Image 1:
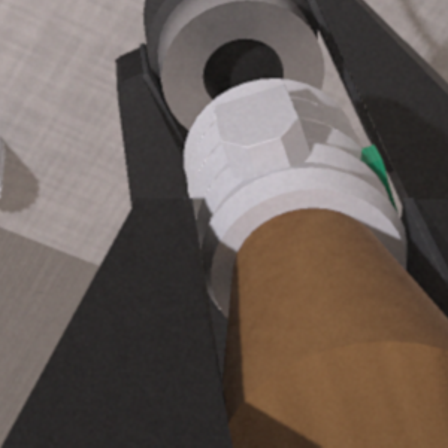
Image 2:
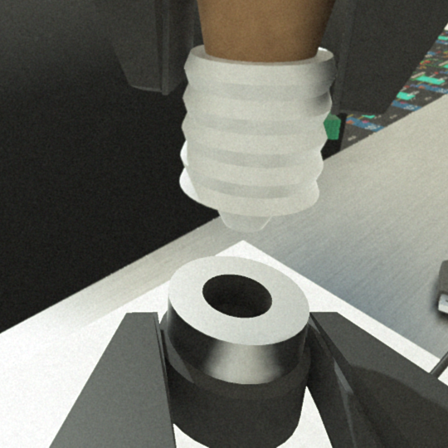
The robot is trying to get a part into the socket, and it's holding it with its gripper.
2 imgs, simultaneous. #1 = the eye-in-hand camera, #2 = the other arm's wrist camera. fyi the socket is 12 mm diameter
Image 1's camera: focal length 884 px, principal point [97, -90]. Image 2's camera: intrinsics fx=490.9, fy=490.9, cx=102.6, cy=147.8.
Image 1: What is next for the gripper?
It's lined up and straight, so slide it straight in.
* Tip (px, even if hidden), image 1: [260, 126]
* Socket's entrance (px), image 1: [243, 75]
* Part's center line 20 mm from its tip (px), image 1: [291, 221]
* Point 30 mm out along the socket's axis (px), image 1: [286, 197]
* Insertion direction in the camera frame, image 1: [-0.01, -0.29, 0.96]
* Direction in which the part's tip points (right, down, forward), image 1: [0.00, -0.29, 0.96]
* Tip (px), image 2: [243, 222]
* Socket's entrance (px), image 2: [236, 294]
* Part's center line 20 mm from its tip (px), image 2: [254, 106]
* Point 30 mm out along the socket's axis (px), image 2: [253, 135]
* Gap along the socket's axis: 14.6 mm
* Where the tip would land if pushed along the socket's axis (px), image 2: [236, 293]
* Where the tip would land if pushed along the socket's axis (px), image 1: [242, 74]
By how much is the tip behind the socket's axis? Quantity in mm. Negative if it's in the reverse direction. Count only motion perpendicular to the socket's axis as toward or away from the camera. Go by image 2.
0.2
